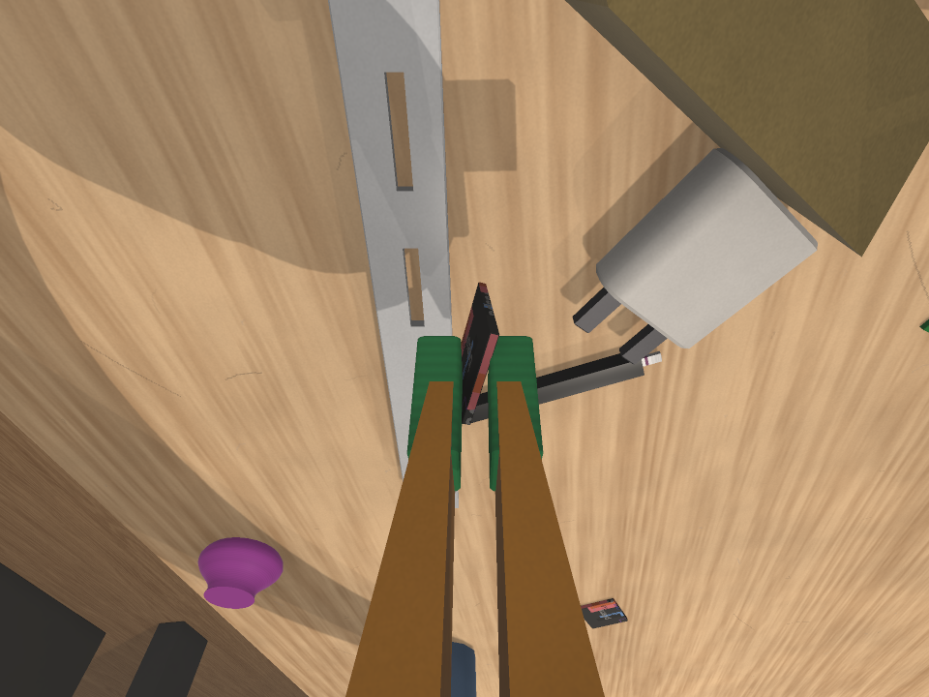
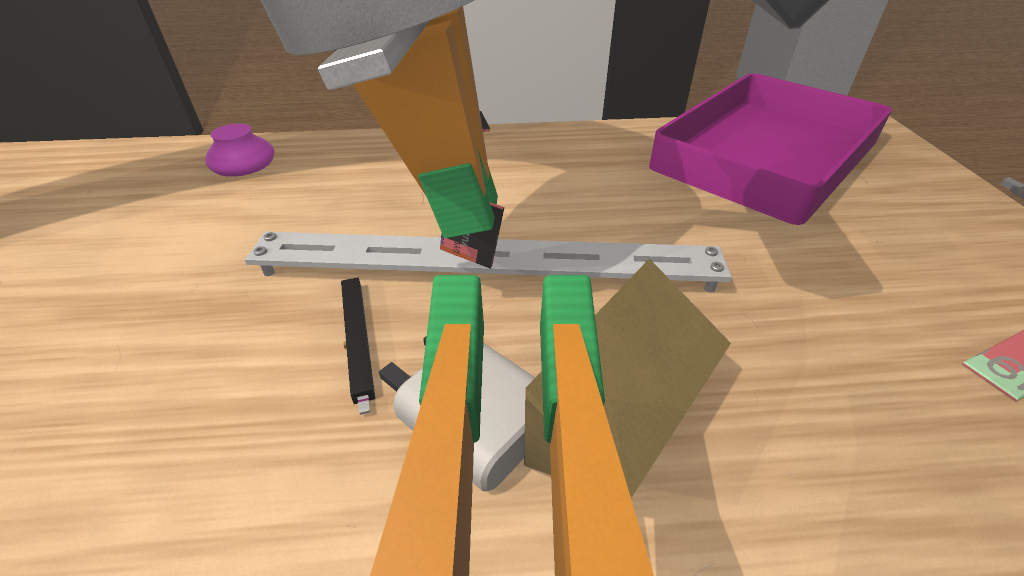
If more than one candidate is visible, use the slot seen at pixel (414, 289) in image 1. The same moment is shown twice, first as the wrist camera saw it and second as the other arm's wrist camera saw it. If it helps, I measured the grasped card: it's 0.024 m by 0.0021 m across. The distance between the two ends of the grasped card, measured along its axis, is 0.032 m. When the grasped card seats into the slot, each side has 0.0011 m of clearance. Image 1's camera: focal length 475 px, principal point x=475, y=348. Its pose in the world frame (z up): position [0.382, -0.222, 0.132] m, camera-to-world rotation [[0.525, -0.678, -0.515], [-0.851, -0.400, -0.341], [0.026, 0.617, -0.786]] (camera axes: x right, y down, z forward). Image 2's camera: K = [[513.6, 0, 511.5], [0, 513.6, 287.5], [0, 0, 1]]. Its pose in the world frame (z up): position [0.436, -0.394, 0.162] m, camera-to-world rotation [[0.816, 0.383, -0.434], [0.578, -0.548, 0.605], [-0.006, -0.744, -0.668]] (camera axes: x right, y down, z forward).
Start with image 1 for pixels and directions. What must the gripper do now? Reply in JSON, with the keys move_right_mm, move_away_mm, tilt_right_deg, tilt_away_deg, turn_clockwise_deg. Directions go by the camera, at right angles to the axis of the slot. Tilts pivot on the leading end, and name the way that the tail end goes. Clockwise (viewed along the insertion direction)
{"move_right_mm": -16.5, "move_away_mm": -3.3, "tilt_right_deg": -2, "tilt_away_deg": 11, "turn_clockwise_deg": -16}

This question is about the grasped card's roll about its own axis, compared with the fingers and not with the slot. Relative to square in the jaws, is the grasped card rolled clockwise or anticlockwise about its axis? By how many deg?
Clockwise, 15°
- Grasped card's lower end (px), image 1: x=470, y=322
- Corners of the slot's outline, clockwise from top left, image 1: x=402, y=248, x=418, y=248, x=424, y=326, x=410, y=326
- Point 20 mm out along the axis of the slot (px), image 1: x=408, y=330
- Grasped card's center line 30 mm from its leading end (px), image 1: x=479, y=376
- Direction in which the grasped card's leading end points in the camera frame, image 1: [-0.07, -0.46, 0.89]
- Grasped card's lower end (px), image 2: x=465, y=258
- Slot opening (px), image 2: x=481, y=253
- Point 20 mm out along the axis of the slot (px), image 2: x=479, y=217
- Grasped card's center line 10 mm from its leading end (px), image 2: x=468, y=240
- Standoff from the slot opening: 9.9 mm
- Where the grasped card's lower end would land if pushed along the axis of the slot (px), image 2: x=467, y=275
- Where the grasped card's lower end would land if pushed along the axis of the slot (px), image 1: x=470, y=303

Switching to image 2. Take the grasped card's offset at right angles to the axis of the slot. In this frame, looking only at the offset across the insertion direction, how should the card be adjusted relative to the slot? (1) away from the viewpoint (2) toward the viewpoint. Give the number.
1

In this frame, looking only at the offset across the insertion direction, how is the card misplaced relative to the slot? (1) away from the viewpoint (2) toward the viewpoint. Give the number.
2
